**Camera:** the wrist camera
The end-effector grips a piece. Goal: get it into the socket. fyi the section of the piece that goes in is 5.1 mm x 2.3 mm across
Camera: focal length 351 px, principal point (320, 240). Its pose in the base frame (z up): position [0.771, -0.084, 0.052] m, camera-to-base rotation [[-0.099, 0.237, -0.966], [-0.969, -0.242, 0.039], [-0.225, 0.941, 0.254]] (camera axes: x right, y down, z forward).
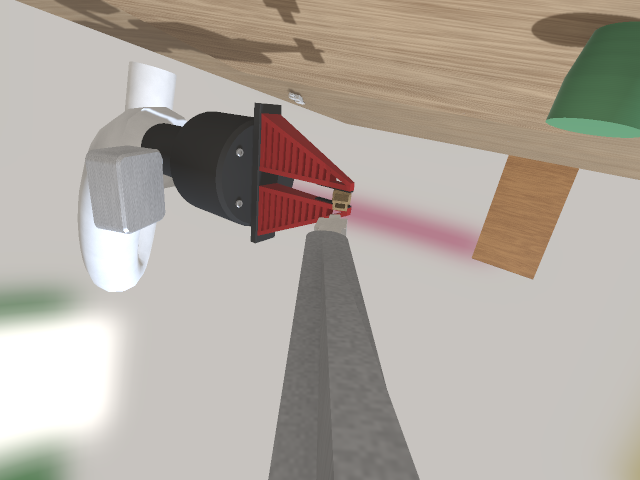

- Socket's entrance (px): (340, 205)
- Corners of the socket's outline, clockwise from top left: (335, 202), (345, 204), (344, 208), (334, 207)
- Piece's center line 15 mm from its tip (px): (333, 223)
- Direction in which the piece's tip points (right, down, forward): [0.10, -0.25, 0.96]
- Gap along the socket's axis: 23 mm
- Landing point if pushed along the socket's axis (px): (337, 204)
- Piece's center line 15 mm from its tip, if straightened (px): (332, 226)
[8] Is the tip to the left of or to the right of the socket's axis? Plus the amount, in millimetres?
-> Left, 1 mm
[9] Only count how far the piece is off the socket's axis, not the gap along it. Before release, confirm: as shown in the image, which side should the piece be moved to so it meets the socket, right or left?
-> Right
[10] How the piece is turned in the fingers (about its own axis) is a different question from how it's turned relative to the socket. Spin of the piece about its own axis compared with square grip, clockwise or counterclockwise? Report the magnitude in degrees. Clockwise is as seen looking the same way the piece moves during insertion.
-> Counterclockwise, 5.4 degrees
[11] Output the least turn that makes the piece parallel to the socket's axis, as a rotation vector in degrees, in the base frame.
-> [0, -6, -1]
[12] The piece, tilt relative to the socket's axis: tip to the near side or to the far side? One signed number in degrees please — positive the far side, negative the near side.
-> 5.8
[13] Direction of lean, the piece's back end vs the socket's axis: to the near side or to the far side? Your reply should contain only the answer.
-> Near side
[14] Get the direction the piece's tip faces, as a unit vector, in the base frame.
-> [-1.00, 0.00, -0.02]
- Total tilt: 5.9 degrees
